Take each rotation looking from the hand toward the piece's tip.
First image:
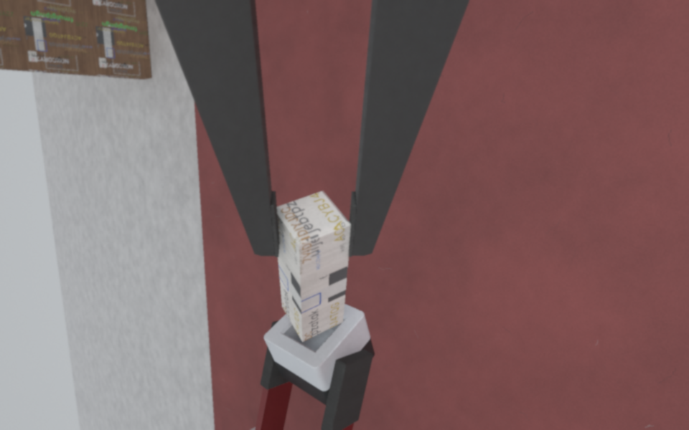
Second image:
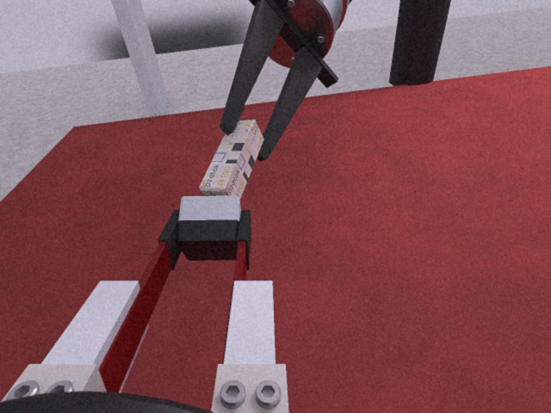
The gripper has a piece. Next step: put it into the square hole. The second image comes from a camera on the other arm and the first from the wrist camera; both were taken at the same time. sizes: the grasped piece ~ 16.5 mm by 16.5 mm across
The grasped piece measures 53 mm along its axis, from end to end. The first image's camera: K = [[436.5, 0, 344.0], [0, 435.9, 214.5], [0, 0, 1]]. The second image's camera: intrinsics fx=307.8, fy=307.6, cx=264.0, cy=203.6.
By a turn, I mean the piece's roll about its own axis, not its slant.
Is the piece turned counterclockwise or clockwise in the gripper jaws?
counterclockwise
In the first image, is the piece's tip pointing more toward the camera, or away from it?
away
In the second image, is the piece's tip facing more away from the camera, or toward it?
toward
